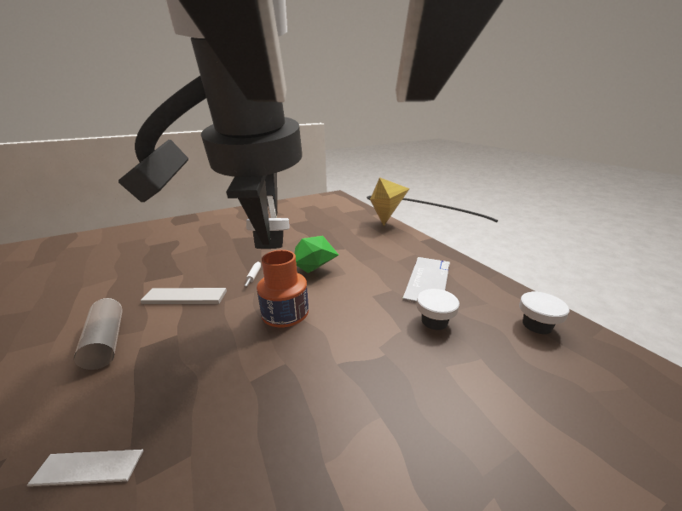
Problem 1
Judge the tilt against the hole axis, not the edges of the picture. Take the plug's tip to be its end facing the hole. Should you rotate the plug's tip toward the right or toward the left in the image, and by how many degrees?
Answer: Toward the right, 5°

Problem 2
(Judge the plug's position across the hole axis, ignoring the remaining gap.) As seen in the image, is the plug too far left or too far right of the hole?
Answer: Too far left

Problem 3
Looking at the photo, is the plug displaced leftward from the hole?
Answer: Yes

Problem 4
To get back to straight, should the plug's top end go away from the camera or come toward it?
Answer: Toward
